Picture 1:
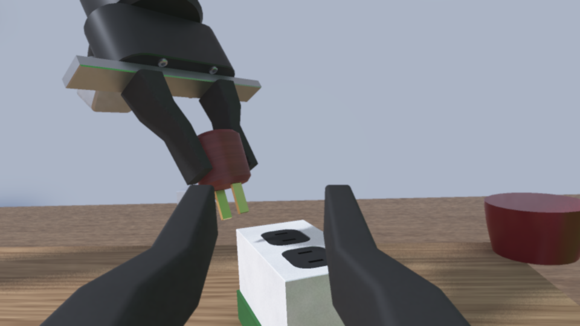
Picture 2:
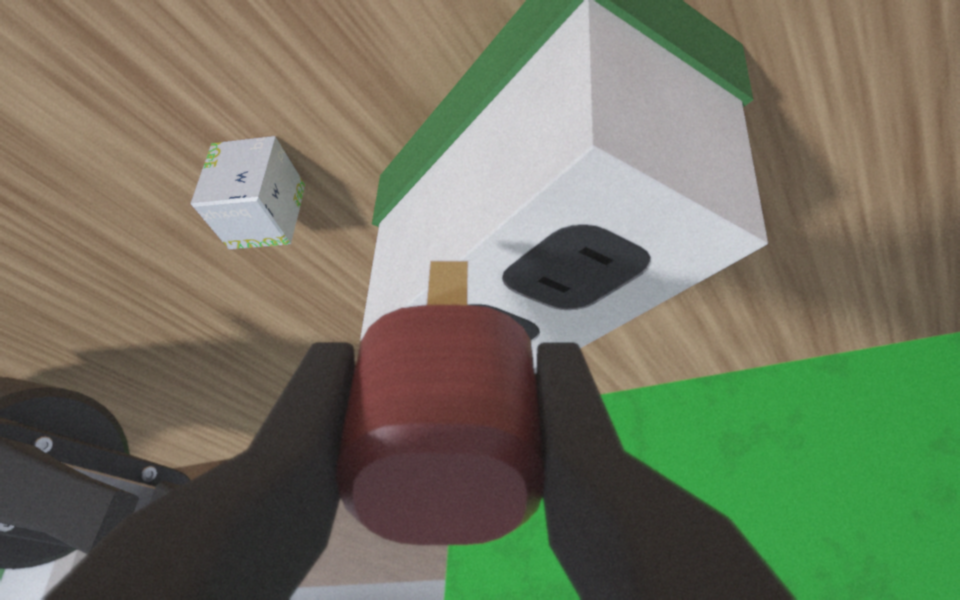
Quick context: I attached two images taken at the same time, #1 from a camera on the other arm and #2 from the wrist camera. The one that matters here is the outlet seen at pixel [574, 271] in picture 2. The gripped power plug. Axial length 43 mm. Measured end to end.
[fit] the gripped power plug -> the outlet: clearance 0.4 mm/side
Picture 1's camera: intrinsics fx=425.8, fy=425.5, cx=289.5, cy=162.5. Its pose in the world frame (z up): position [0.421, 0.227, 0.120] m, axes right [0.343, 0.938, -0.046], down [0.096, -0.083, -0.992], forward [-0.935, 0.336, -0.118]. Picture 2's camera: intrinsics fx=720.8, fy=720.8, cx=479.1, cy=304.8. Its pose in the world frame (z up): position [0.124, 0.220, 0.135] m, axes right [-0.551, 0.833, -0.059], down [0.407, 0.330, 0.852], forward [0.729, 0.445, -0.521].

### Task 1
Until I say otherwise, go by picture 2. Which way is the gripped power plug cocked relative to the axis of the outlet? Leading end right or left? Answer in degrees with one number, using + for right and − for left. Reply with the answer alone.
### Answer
-4

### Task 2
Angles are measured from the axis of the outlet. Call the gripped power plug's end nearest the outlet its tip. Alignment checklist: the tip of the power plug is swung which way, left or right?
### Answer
left

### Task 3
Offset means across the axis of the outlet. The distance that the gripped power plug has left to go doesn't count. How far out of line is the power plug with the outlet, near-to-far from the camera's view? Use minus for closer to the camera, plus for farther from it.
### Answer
-13 mm

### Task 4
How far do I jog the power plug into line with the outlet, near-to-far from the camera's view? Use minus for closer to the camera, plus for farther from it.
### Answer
+13 mm

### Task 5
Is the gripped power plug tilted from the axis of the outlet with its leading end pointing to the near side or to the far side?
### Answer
far side

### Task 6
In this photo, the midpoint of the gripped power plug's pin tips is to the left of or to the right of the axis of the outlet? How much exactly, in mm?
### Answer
23 mm left

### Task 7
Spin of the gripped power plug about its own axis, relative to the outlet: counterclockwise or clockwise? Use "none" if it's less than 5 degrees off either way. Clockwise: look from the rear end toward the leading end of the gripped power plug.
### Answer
counterclockwise

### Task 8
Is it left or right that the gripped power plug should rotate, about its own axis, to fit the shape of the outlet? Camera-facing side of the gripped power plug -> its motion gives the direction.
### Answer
right
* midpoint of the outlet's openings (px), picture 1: (285, 236)
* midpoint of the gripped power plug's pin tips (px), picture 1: (235, 216)
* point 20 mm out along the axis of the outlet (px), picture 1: (283, 199)
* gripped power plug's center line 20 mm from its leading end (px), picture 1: (224, 178)
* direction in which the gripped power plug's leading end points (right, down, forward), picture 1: [0.29, 0.95, -0.14]
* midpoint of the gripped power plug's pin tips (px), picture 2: (450, 293)
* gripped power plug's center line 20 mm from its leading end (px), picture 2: (446, 374)
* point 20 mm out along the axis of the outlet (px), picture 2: (575, 362)
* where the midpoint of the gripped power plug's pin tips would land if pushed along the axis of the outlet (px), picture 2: (456, 224)
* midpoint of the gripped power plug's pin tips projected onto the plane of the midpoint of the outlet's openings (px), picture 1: (237, 245)

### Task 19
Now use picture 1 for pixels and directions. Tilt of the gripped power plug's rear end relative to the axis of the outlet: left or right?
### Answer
left

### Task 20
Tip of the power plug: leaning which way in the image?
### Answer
Right

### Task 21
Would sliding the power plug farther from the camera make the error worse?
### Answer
No

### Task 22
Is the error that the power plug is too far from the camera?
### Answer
No
